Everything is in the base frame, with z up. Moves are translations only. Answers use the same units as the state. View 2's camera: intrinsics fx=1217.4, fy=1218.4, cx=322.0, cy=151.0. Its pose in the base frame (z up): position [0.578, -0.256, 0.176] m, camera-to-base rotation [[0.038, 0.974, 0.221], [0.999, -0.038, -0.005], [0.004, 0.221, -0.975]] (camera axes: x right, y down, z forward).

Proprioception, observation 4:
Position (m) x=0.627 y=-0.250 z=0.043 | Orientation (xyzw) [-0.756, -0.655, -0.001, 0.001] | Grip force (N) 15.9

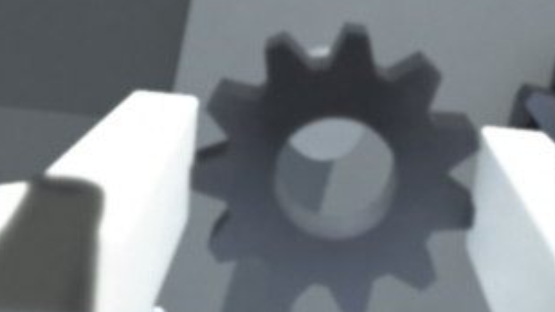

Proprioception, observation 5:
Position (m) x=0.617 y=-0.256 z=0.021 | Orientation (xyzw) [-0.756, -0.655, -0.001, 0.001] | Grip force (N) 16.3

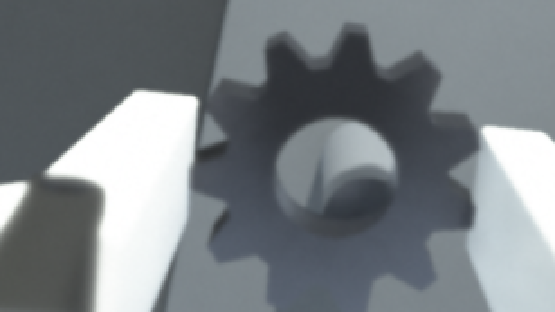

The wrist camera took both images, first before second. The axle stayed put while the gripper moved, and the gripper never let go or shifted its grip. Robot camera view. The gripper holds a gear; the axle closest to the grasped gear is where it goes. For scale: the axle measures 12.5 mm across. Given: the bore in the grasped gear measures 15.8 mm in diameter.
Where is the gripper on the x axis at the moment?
0.617
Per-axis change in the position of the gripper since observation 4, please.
x=-0.010 y=-0.006 z=-0.022
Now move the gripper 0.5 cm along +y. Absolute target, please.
x=0.617 y=-0.251 z=0.021
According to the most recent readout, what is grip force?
16.3 N
